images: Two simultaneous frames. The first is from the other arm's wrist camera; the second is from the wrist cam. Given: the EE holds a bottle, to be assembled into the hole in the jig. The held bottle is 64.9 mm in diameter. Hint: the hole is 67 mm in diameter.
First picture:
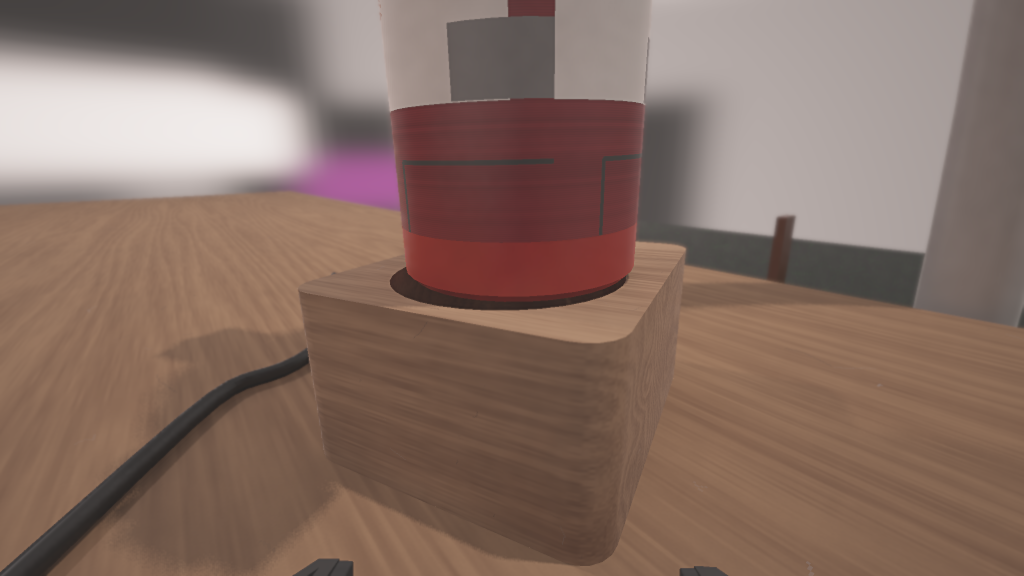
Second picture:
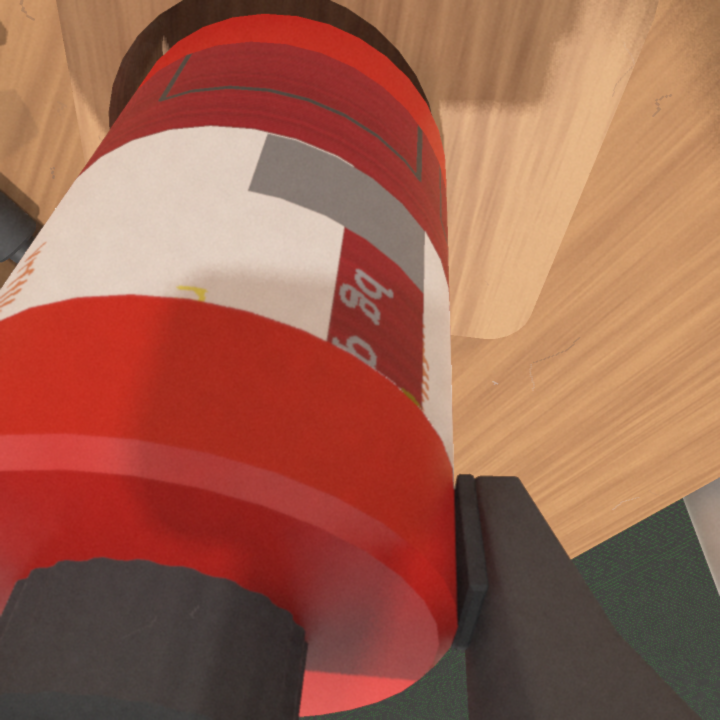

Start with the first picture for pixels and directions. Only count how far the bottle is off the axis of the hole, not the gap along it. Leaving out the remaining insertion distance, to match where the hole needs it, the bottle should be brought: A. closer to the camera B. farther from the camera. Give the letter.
A
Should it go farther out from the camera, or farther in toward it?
Farther in toward the camera, 1.9 mm.
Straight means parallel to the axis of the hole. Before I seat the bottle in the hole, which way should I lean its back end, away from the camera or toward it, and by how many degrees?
Away from the camera, by 2 degrees.
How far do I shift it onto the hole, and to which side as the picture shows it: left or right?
3.4 mm to the left
